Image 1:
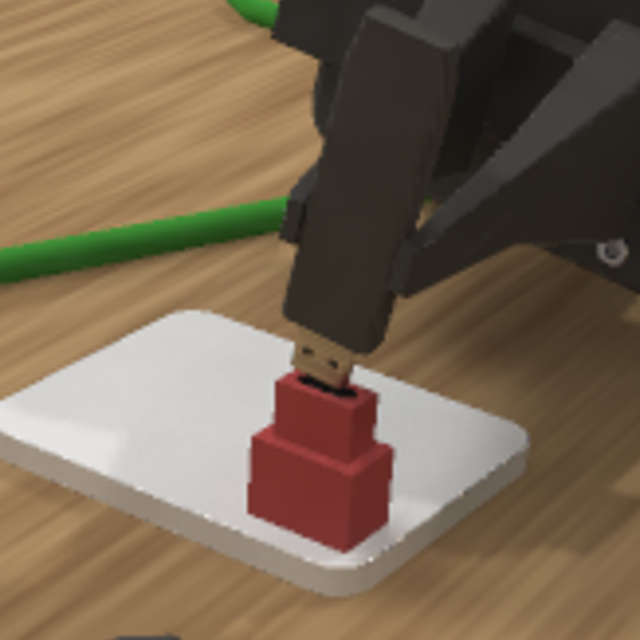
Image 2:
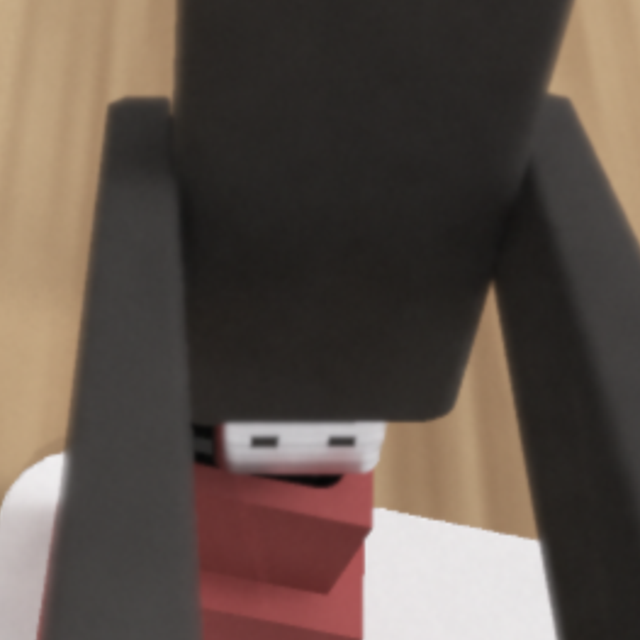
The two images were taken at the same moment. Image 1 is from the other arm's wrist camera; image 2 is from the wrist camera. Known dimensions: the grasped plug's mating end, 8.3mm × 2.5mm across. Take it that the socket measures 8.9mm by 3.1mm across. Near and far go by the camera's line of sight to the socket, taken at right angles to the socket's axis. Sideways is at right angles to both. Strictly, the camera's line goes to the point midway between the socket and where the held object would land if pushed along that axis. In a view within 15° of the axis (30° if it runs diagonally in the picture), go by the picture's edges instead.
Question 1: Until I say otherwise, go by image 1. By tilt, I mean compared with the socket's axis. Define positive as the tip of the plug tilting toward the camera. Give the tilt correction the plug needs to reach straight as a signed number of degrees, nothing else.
6

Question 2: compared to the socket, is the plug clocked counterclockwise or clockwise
counterclockwise

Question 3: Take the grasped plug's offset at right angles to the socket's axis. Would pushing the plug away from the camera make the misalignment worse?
Yes

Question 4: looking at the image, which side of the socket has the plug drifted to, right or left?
left

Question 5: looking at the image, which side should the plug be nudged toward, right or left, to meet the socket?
right

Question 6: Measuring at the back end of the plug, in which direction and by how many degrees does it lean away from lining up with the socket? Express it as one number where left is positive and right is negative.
-9°

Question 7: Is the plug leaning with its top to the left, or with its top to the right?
Top to the right

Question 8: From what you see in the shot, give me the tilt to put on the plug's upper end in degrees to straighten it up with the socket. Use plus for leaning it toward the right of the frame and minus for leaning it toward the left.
-9°
